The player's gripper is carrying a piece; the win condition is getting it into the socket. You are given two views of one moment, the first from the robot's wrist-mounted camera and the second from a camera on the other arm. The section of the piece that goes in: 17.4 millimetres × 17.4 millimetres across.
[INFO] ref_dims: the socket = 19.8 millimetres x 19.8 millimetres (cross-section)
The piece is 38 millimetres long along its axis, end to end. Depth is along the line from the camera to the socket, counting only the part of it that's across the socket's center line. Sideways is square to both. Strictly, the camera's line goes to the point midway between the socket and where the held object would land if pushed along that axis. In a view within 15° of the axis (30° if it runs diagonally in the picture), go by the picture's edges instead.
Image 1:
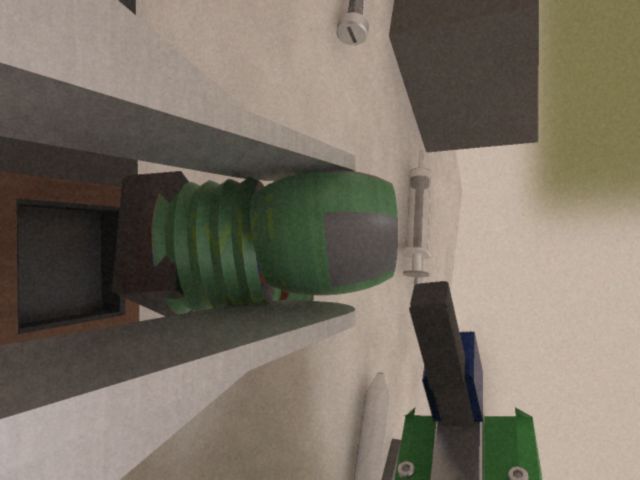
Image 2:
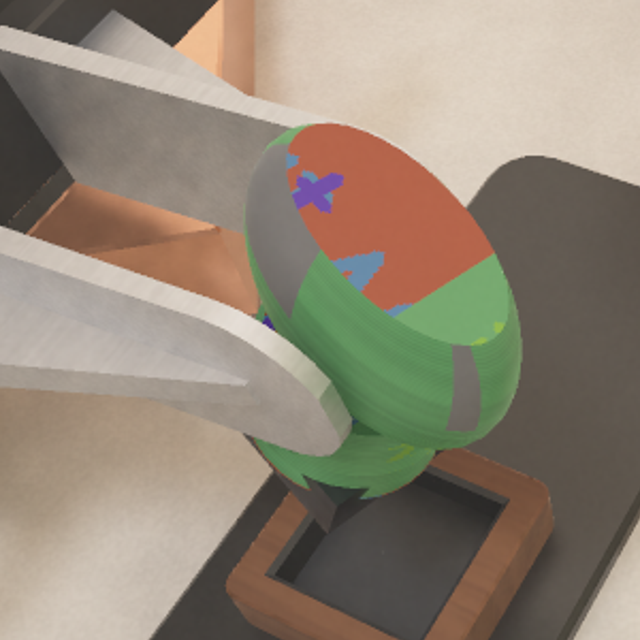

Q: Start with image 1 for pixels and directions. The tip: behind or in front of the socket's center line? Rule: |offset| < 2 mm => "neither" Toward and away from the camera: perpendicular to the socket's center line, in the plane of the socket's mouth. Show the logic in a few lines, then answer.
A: Image 1: tip at (142, 251), socket at (77, 263)
Image 2: tip at (339, 429), socket at (388, 536)
Let g be the gap along the axis, d the offset away from image 1's camera, and s the offset downward in image 1
s ≈ -1.9 mm
In image 1 it looks 8.9 mm out along the axis: 0.62 g + 0.78 d + 0.01 s = 8.9
In image 2 it looks 12.6 mm out along the axis: 0.51 g - 0.7 d - 0.51 s = 12.6
Solving: g = 18.4 mm, d = -3.2 mm
Answer: in front
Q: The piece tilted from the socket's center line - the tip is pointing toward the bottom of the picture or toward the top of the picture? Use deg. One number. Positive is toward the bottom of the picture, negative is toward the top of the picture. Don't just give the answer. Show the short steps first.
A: Tip at (142, 251)
30 mm back along its center line: (336, 237)
If it were straight, that would be at (319, 250)
The difference has a component of 15.2 px toward the top of the picture
At about 7.12 px/mm, that's 15.2 / 7.12 = 2.1 mm
Its tail end leans asin(2.1 / 30) = 4° that way, so its tip points toward the bottom of the picture
Answer: +4
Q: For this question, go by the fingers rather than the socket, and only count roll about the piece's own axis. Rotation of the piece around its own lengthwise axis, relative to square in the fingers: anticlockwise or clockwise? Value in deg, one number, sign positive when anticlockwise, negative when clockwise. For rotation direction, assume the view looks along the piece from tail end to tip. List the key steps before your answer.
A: Across its tip, its midline runs from (138, 304) to (146, 202)
Square in the fingers, that would run from (146, 305) to (138, 198)
So it's rolled about 19° clockwise
Answer: -19
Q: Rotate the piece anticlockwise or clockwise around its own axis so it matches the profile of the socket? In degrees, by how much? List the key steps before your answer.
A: Across its tip, its midline runs from (138, 304) to (146, 202)
Matched to the socket, that would run from (146, 305) to (139, 198)
So it's rolled about 18° clockwise
Answer: anticlockwise, 18 degrees
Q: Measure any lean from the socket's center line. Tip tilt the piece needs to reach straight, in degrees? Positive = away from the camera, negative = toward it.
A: +22°
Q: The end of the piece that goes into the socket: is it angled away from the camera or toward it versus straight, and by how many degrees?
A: Toward the camera, 22°
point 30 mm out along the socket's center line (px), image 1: (216, 264)
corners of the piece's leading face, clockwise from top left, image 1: (122, 179), (165, 221), (160, 314), (111, 292)
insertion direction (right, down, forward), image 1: [-0.91, 0.02, 0.41]
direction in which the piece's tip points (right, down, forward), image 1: [-1.00, 0.07, 0.04]
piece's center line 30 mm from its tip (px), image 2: (382, 284)
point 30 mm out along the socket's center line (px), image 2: (327, 393)
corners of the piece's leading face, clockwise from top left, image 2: (226, 413), (350, 335), (446, 445), (327, 531)
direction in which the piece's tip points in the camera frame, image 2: [-0.29, 0.41, 0.87]
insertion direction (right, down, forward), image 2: [0.07, 0.53, 0.85]
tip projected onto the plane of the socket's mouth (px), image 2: (375, 513)
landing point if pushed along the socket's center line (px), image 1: (60, 252)
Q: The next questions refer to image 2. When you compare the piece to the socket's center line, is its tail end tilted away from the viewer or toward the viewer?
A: toward
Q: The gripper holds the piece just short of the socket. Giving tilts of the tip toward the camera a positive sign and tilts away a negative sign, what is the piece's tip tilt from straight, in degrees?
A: -15°
